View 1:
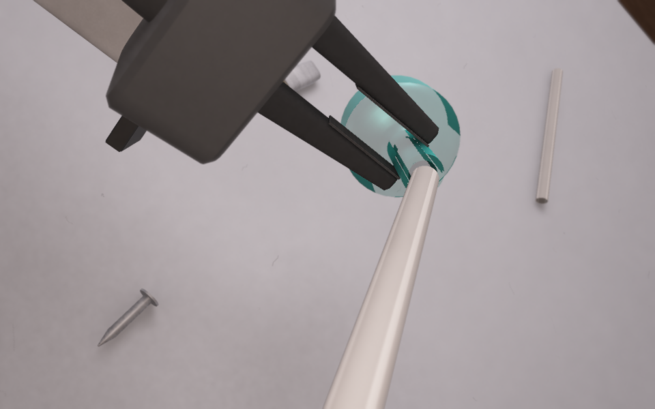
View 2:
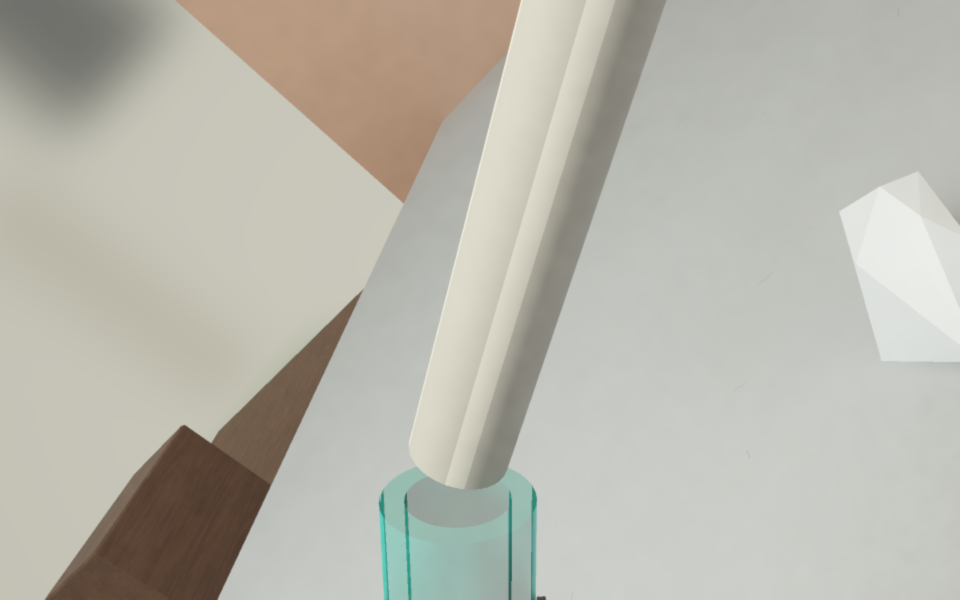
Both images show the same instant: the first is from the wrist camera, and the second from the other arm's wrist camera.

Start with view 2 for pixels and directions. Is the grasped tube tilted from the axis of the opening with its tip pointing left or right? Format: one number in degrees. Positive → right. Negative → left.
-14
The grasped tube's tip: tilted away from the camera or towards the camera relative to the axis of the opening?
Away
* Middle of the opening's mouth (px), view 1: [422, 174]
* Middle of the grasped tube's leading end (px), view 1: [425, 178]
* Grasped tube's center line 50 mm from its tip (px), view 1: [399, 262]
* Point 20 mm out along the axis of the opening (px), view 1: [438, 197]
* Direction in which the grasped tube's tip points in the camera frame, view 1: [0.28, -0.41, 0.87]
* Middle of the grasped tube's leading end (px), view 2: [458, 453]
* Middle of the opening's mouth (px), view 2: [458, 497]
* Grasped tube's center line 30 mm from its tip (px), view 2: [562, 102]
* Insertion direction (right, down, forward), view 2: [0.01, 0.96, 0.27]
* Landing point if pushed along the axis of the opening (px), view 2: [459, 498]
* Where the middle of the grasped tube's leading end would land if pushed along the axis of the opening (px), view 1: [422, 174]
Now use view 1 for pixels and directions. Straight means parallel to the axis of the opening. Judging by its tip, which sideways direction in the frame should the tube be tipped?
Left
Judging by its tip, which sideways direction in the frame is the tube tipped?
Right
